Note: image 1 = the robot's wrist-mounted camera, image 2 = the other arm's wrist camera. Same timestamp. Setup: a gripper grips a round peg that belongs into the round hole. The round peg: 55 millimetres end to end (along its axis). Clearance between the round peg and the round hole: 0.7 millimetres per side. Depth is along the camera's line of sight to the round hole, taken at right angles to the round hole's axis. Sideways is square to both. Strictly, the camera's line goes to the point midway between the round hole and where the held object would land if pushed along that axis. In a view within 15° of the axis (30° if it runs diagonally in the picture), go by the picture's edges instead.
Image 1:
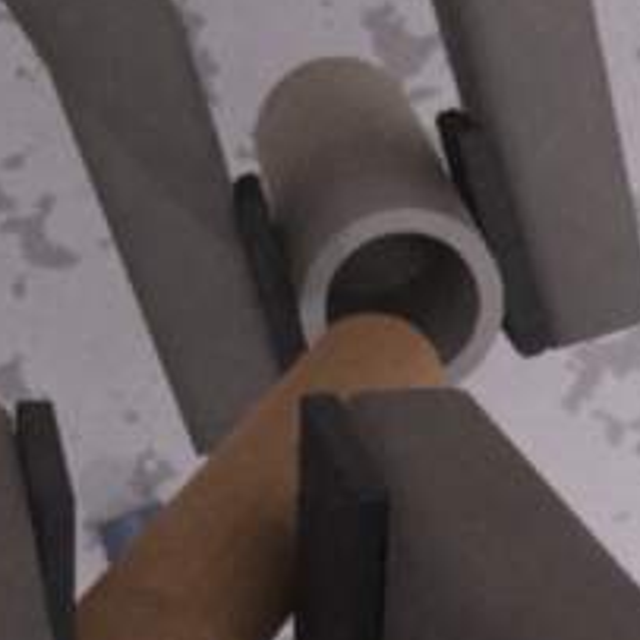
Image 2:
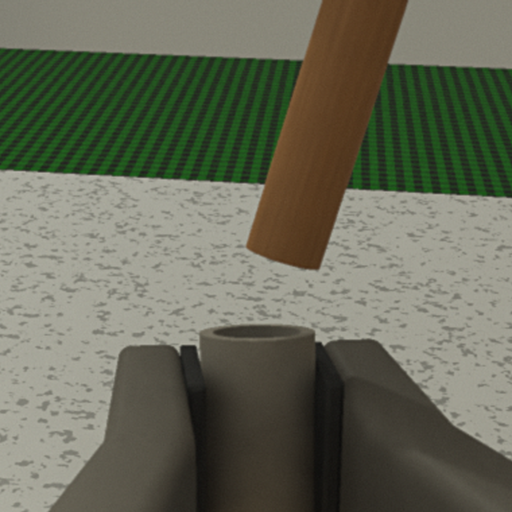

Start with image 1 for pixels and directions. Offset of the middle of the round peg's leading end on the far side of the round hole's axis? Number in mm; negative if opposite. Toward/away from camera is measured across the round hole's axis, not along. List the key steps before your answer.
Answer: Image 1: tip at (374, 381), round hole at (402, 307)
Image 2: tip at (282, 257), round hole at (257, 331)
Let g be the gap along the axis, d the offset away from image 1's camera, and s the offset to the right in image 1
s ≈ -3.5 mm
In image 1 it looks 4.0 mm out along the axis: 0.29 g + 0.96 d + 0.03 s = 4.0
In image 2 it looks 9.1 mm out along the axis: 0.99 g + 0.14 d - 0.03 s = 9.1
Solving: g = 8.9 mm, d = 1.6 mm
=> 1.6

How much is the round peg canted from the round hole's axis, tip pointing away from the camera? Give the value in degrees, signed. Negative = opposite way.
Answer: 7

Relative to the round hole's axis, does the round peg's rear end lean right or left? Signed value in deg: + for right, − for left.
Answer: -17

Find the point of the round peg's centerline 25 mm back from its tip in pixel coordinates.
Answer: (283, 492)

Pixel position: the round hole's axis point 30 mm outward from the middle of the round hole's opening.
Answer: (454, 439)

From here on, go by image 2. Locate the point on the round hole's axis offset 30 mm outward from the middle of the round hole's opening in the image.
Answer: (255, 80)

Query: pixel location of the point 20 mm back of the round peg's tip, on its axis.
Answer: (334, 96)

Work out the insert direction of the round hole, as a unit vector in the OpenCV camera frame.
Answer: [0.03, 0.98, 0.20]

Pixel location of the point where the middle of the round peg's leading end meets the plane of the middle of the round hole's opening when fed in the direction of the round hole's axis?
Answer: (282, 328)

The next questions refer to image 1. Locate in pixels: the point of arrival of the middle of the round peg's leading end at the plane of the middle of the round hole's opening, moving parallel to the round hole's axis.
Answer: (362, 344)

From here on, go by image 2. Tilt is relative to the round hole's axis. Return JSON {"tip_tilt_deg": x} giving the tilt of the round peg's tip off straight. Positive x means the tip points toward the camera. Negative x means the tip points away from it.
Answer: {"tip_tilt_deg": -4}

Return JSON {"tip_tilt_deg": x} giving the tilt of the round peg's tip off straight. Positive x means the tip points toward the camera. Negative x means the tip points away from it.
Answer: {"tip_tilt_deg": -4}
